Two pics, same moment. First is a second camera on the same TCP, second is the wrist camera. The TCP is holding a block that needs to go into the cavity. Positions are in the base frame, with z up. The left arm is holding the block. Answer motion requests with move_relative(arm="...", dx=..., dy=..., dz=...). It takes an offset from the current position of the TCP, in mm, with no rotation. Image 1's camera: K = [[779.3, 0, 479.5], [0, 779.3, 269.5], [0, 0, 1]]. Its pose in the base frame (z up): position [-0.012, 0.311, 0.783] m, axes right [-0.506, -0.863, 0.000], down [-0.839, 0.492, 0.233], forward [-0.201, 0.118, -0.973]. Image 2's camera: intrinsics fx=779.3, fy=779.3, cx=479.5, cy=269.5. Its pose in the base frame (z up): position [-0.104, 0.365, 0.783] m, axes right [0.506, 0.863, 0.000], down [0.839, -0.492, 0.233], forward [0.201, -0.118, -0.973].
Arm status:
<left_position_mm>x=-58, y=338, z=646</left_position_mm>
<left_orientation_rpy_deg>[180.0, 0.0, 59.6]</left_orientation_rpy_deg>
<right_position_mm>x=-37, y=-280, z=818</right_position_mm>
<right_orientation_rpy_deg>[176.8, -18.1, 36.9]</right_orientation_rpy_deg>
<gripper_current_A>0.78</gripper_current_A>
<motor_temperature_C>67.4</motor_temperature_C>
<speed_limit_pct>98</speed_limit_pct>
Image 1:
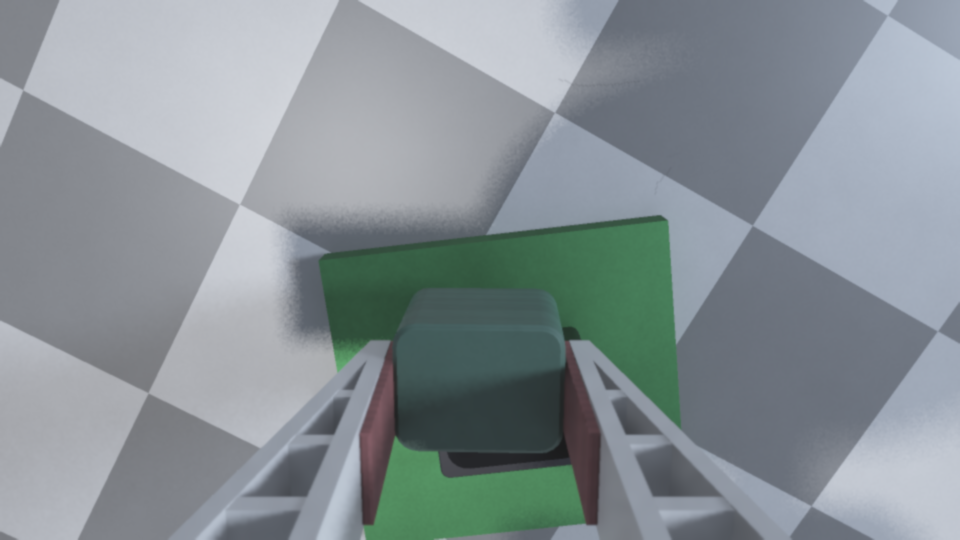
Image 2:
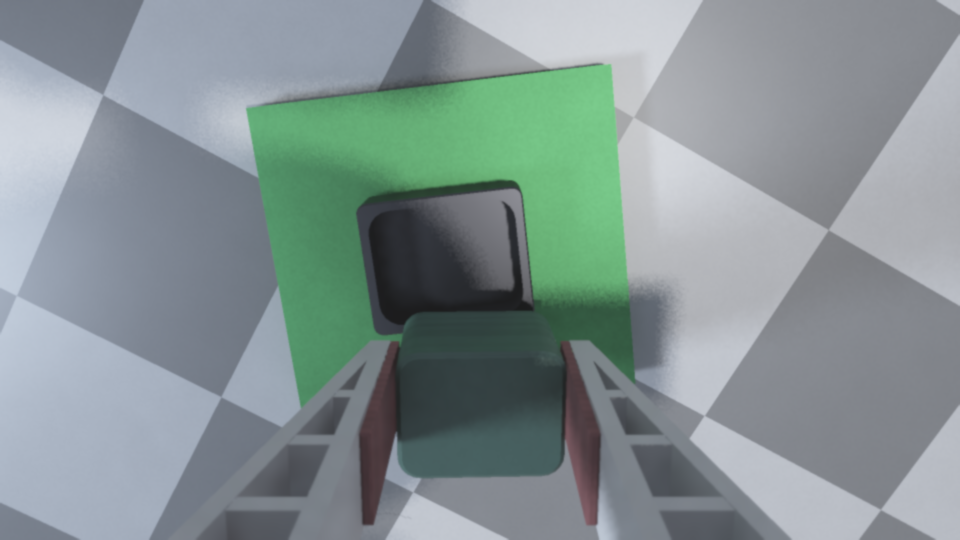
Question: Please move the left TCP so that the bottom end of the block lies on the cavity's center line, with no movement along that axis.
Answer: move_relative(arm="left", dx=-20, dy=4, dz=0)
